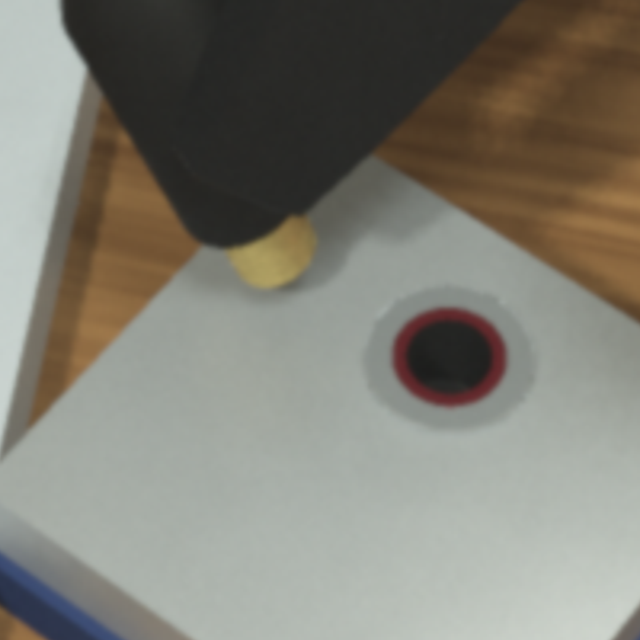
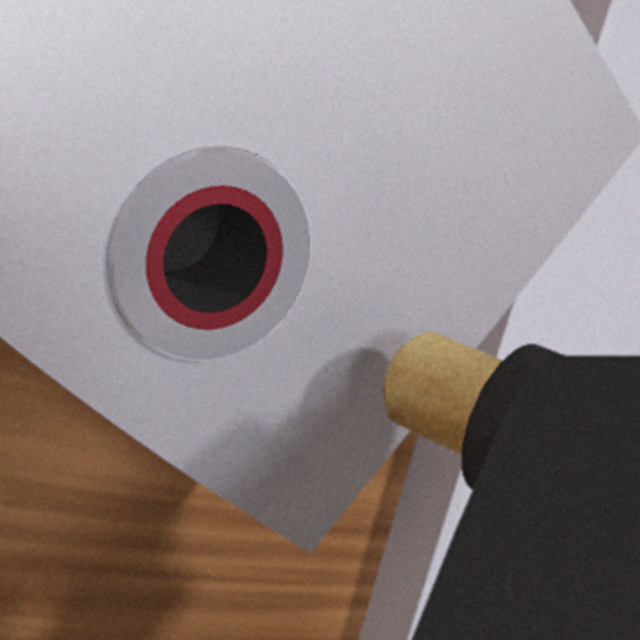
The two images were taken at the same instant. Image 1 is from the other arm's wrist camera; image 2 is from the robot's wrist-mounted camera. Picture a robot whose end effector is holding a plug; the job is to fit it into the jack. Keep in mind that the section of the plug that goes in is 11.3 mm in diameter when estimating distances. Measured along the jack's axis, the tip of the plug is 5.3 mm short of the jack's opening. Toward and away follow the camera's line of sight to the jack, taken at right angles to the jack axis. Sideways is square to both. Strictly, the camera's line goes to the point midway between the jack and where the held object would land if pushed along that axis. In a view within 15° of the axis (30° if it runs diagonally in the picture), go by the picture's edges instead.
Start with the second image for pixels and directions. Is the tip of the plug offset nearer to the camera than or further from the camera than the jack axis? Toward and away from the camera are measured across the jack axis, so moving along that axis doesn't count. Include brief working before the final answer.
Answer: The second image: tip at (405, 373), jack at (216, 259)
The first image: tip at (279, 258), jack at (449, 356)
Let g be the gap along the axis, d the offset away from the second image's camera, and s the offset downward in the second image
s ≈ -2.5 mm
In the second image it looks 24.5 mm out along the axis: 0.47 g + 0.88 d + 0.02 s = 24.5
In the first image it looks -23.6 mm across the axis (right is positive): -0.9 d + 0.43 s = -23.6
Solving: g = 5.4 mm, d = 25.0 mm
Answer: Further
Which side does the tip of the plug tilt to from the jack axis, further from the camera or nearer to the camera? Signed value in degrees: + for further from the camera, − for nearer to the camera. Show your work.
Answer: If it were straight, the plug would be seen about 41° from end-on
It's seen about 58° from end-on
Its tail end leans 58 - 41 = 17° further from the camera, so its tip points nearer to the camera
Answer: -17
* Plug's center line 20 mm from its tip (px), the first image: (224, 158)
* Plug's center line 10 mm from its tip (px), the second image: (477, 405)
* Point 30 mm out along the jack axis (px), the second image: (363, 376)
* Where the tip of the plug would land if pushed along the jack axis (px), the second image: (380, 356)
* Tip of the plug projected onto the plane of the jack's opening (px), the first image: (279, 282)
